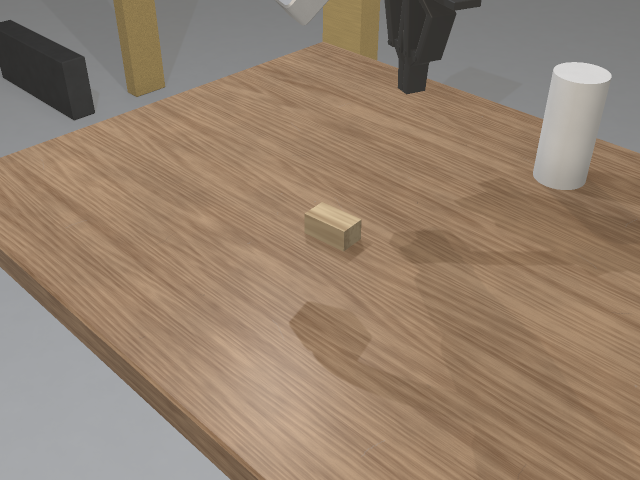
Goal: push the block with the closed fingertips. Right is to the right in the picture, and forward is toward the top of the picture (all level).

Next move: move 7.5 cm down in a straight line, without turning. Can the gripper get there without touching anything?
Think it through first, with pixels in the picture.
Path of the gripper's tip: (411, 89) to (405, 166)
Height above the table: 9.5 cm to 2.0 cm
Nothing is in the way.
Answer: Yes.
